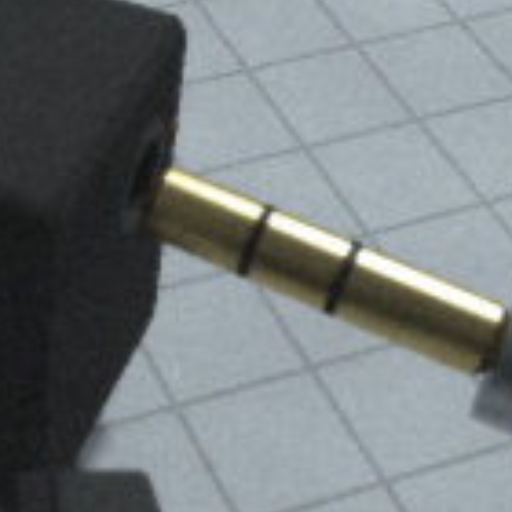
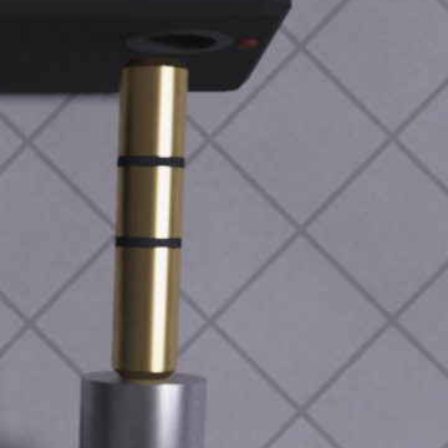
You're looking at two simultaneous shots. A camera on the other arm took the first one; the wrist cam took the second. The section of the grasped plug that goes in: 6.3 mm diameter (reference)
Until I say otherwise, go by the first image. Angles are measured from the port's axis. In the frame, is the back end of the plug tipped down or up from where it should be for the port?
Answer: down
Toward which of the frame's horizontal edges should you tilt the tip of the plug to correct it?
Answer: Toward the bottom edge
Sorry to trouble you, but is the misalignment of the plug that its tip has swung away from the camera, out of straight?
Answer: No
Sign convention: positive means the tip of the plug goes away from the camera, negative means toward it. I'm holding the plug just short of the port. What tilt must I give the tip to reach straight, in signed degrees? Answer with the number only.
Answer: 3
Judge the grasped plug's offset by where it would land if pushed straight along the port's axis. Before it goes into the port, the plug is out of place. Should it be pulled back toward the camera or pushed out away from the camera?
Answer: Pushed out
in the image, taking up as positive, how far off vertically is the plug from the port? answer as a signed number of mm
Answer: -1.4 mm
